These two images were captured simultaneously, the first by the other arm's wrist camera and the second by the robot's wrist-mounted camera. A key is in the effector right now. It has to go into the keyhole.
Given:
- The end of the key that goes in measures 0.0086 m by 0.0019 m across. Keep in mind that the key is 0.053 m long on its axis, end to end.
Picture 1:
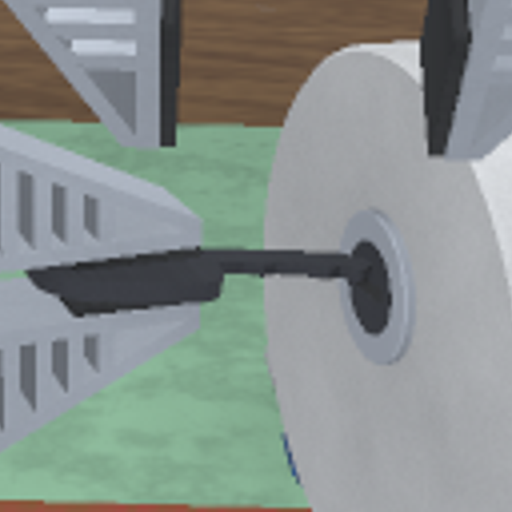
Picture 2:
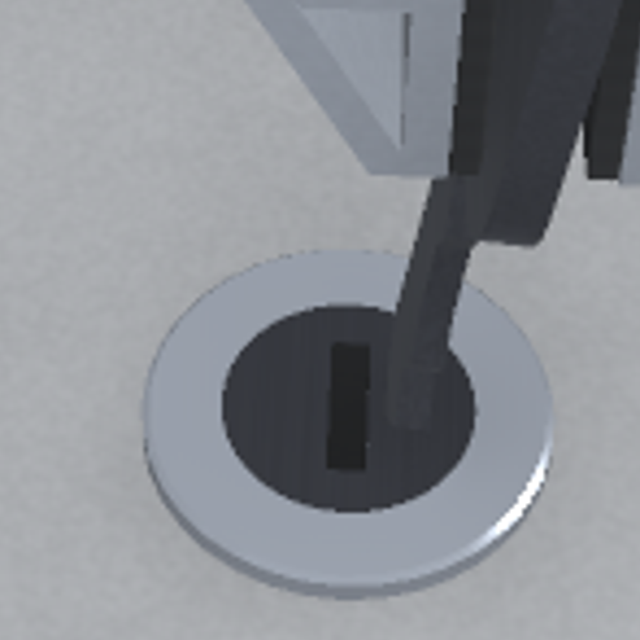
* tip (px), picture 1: [367, 267]
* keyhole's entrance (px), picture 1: [369, 287]
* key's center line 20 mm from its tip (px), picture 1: [244, 264]
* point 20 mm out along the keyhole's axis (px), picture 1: [245, 301]
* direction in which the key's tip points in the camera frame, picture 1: [0.93, 0.06, 0.35]
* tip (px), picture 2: [402, 399]
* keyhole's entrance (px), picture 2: [348, 406]
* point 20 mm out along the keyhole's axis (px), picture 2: [361, 179]
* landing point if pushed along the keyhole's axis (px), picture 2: [402, 402]
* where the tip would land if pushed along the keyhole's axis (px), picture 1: [369, 267]

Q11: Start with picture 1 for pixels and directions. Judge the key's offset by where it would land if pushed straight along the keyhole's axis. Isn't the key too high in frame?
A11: Yes

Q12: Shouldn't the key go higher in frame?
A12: No

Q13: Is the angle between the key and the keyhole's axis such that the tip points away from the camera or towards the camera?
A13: away

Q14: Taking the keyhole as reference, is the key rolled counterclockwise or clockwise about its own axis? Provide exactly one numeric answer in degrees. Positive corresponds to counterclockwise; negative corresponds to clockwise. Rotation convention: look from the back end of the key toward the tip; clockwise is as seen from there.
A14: 1
